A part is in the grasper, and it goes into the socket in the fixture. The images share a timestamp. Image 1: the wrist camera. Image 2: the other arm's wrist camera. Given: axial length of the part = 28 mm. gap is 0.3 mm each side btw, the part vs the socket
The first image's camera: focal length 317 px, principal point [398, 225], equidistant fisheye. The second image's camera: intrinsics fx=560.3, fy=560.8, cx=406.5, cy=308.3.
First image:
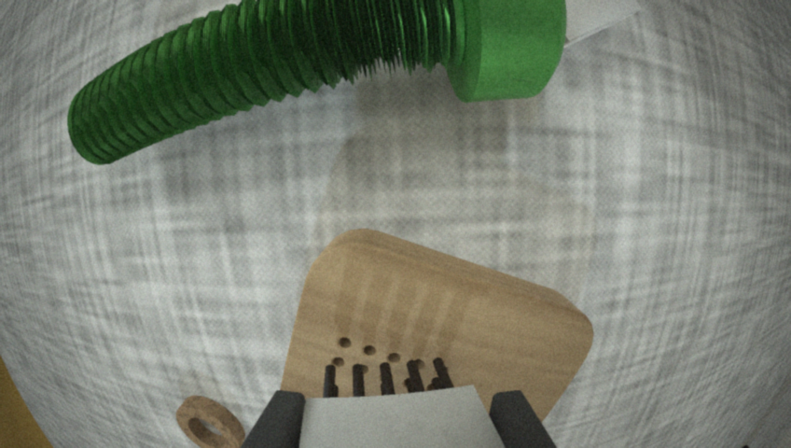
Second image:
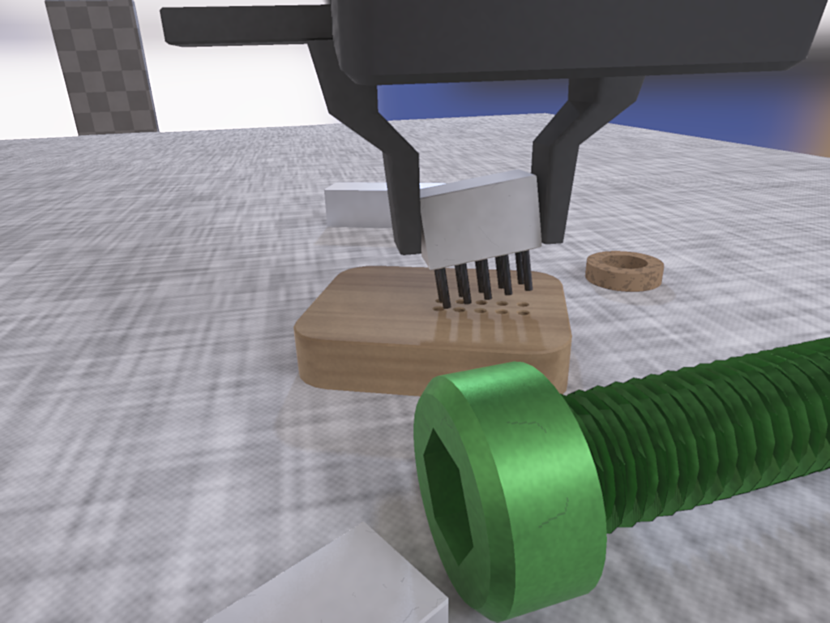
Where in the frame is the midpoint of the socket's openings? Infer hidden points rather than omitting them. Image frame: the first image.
[390, 368]
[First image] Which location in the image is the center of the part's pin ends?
[385, 376]
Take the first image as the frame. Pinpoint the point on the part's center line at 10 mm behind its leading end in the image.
[391, 413]
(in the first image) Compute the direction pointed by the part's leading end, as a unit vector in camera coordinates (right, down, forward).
[-0.13, -0.23, 0.96]
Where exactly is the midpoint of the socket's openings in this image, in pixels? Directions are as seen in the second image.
[480, 306]
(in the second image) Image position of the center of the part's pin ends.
[485, 295]
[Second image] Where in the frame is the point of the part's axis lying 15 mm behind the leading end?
[477, 236]
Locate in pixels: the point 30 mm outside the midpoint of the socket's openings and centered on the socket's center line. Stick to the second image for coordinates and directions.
[483, 184]
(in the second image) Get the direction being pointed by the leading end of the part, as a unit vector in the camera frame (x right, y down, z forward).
[0.17, 0.91, 0.37]
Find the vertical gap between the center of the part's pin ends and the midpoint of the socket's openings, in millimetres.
3.1
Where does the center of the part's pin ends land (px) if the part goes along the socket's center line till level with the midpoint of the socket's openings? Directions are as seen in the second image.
[485, 306]
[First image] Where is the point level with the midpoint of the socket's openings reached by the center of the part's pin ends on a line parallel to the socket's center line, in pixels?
[385, 366]
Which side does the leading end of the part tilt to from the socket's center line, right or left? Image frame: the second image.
right
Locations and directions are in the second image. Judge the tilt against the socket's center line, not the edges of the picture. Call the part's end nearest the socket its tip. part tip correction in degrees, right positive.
-7.9
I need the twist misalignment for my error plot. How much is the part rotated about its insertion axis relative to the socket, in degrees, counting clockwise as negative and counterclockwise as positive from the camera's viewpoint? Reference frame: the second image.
19.3°
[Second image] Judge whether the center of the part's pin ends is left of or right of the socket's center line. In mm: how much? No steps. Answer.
1.0 mm right
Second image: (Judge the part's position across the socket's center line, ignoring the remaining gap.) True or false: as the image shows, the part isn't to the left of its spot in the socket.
True
